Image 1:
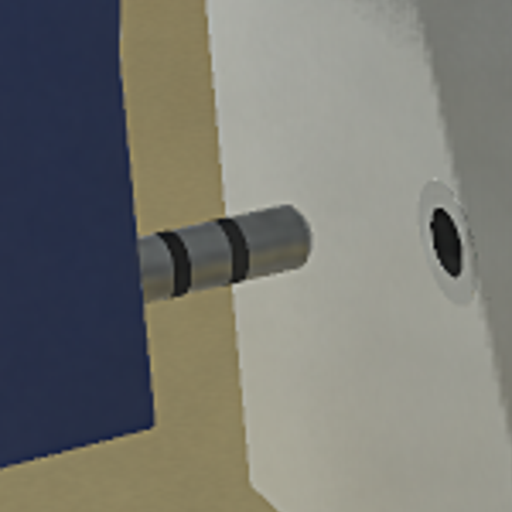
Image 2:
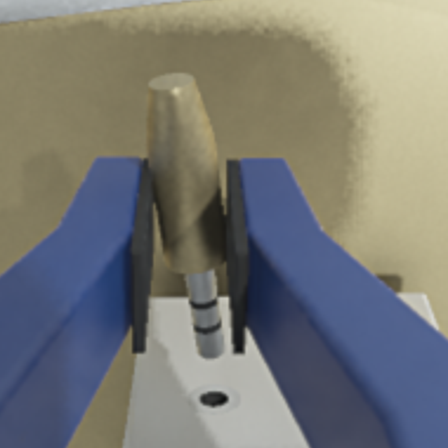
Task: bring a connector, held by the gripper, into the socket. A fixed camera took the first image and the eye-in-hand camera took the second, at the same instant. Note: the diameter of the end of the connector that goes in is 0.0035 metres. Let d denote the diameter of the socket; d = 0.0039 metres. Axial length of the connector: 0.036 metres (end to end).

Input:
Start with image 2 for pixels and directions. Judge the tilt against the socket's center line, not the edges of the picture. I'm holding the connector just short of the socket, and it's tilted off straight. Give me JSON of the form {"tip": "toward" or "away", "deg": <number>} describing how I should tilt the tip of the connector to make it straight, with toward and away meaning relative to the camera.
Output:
{"tip": "toward", "deg": 4}

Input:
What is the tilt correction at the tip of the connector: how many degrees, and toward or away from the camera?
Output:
4° toward the camera

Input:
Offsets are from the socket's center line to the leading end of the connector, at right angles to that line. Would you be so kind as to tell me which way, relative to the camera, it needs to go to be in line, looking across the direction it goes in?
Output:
Away from the camera

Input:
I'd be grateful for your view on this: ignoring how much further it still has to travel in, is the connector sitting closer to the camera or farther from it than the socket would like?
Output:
closer

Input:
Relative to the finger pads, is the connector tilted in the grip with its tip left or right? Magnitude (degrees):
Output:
8° right
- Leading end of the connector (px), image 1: (300, 234)
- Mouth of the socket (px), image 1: (447, 242)
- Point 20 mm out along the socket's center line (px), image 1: (108, 328)
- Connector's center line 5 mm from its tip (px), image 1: (219, 253)
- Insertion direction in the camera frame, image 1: [0.92, -0.20, 0.33]
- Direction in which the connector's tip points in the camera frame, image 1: [0.88, -0.16, 0.44]
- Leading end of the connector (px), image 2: (211, 353)
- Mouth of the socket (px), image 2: (214, 399)
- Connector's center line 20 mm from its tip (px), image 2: (190, 211)
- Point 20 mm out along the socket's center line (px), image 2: (211, 262)
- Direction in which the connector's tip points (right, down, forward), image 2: [0.12, 0.92, 0.36]
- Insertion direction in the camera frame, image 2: [0.01, 0.95, 0.30]
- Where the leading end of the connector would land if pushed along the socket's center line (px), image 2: (212, 410)
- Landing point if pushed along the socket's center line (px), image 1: (445, 198)
